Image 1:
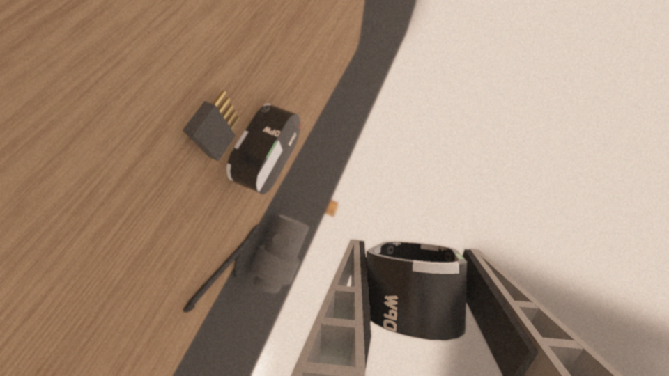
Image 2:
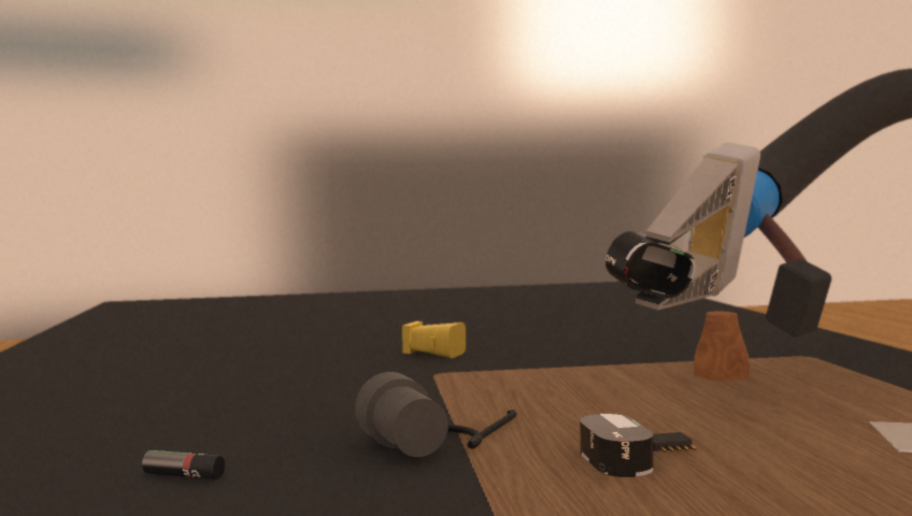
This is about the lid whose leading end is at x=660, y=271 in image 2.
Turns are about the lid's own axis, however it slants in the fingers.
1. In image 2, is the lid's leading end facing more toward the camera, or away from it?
Toward

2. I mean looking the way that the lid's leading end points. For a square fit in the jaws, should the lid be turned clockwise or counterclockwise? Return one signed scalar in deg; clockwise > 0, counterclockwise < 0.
20
